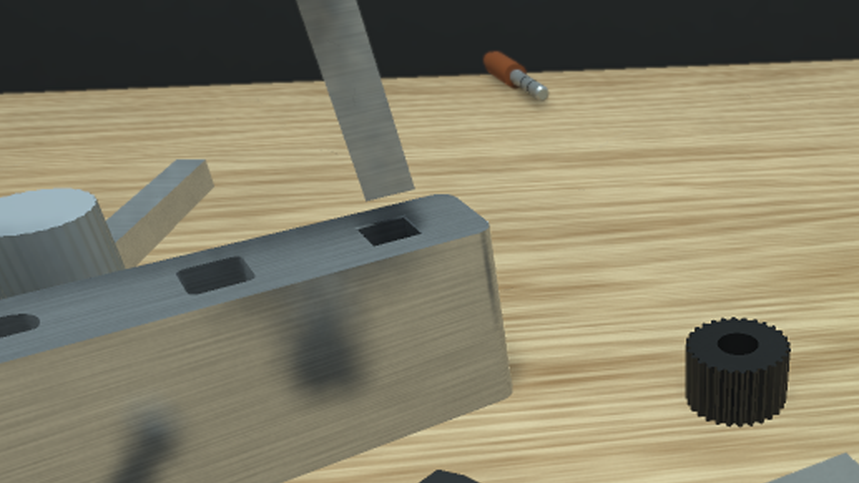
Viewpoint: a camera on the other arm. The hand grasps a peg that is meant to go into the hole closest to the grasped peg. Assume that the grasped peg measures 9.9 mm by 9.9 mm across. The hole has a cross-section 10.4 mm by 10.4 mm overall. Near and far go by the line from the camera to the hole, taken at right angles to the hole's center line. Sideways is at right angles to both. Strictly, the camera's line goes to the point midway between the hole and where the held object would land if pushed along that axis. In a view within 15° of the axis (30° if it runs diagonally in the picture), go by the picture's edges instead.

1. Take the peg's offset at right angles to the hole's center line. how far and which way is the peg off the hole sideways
1.5 mm right
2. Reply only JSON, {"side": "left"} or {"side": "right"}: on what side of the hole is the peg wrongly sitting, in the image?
{"side": "right"}
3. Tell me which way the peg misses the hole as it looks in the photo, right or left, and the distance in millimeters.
Right, 1.5 millimeters
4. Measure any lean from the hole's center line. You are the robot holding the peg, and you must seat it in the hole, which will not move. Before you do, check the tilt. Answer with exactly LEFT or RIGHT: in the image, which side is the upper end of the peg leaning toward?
LEFT
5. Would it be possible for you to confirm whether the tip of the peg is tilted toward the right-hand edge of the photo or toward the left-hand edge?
It is tilted toward the right-hand edge.
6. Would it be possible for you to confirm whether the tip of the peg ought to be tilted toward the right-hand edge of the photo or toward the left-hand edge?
It ought to be tilted toward the left-hand edge.
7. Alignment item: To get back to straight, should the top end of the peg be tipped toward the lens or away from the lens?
The top end should be tipped 5° toward the lens.
